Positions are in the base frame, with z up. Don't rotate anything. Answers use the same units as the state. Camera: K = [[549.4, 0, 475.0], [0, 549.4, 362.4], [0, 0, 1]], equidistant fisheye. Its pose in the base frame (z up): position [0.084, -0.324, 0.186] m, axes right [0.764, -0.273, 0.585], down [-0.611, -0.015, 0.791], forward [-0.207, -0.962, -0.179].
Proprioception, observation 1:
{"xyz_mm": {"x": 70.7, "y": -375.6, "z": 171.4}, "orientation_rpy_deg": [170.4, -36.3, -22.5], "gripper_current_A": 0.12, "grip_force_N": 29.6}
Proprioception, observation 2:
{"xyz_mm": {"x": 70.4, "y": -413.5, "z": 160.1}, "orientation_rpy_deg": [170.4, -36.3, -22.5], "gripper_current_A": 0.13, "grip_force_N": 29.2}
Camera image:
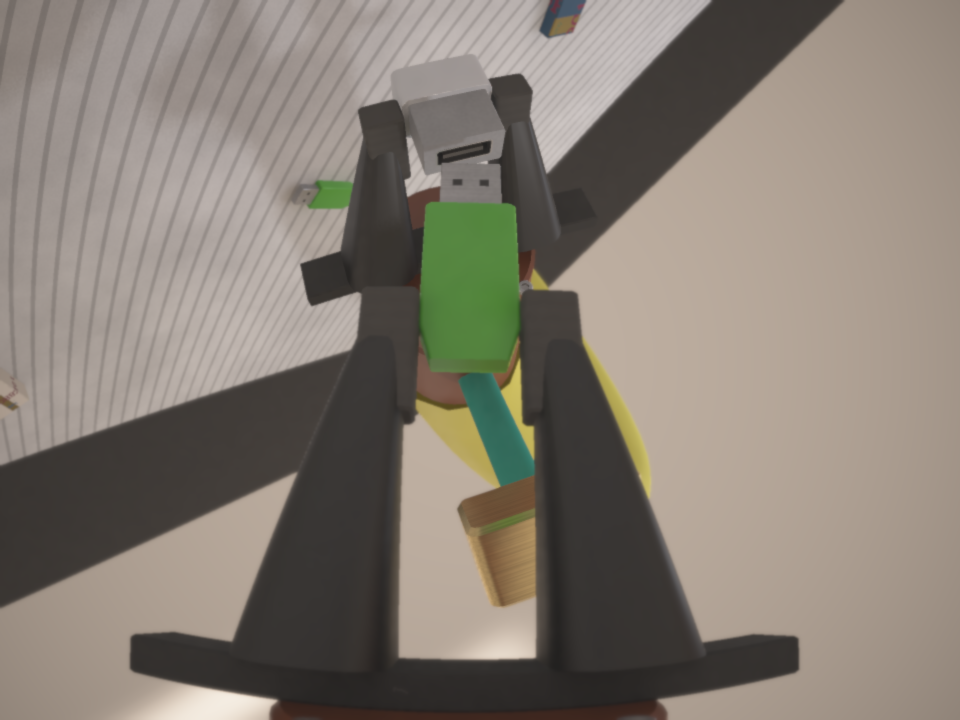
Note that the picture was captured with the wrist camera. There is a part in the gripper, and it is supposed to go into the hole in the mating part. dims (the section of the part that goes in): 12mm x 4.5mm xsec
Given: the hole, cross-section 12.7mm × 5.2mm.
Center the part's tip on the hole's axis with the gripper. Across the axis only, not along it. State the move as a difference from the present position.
{"x": -0.9, "y": -6.6, "z": 0.5}

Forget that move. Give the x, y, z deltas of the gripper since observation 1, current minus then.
{"x": -0.3, "y": -37.9, "z": -11.3}

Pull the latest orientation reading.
[170.4, -36.3, -22.5]
